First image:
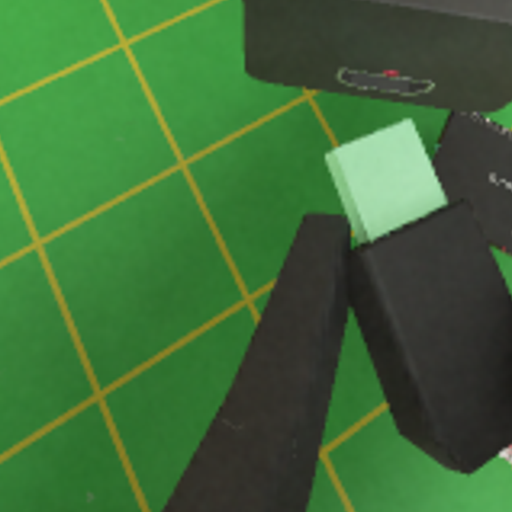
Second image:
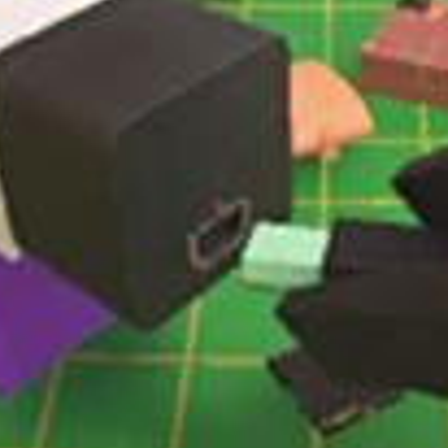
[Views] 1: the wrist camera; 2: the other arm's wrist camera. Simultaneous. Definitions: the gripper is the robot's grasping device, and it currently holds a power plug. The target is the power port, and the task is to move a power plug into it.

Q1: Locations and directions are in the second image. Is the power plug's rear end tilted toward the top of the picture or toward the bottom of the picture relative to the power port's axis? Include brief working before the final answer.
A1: Tip at [249, 258]
20 mm back along its center line: [360, 271]
If it were straight, that would be at [337, 307]
The difference has a component of 42.9 px toward the top of the picture
At about 5.81 px/mm, that's 42.9 / 5.81 = 7.4 mm
Its rear end leans asin(7.4 / 20) = 22° that way, so its tip points toward the bottom of the picture
=> Up
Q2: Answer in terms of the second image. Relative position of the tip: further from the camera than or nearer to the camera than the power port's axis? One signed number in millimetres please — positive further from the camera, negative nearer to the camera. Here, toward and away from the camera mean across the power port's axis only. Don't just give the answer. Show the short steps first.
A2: The second image: tip at [249, 258], power port at [220, 235]
The first image: tip at [364, 138], power port at [383, 83]
Let g be the gap along the axis, d the offset away from the second image's camera, and s the offset downward in the second image
s ≈ 1.1 mm
In the second image it looks 6.5 mm out along the axis: 0.83 g + 0.56 d = 6.5
In the first image it looks -2.0 mm across the axis (right is positive): 0.53 d - 0.85 s = -2.0
Solving: g = 9.2 mm, d = -2.0 mm
=> -2.0
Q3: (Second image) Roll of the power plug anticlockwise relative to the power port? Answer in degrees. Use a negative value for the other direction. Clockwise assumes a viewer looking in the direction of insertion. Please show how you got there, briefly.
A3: Across its tip, its midline runs from [248, 276] to [249, 239]
Matched to the power port, that would run from [249, 273] to [248, 242]
So it's rolled about 14° clockwise
=> -14
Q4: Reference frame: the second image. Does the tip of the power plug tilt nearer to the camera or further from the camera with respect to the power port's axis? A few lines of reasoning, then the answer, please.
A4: If it were straight, the power plug would be seen about 58° from end-on
It's seen about 80° from end-on
Its rear end leans 80 - 58 = 22° further from the camera, so its tip points nearer to the camera
=> Nearer
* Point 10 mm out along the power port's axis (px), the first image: [376, 146]
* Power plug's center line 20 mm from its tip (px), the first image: [418, 269]
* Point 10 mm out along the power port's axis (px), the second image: [260, 257]
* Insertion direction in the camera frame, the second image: [-0.77, -0.40, 0.50]
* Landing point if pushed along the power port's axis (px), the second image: [212, 237]
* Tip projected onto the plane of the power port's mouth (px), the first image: [371, 80]
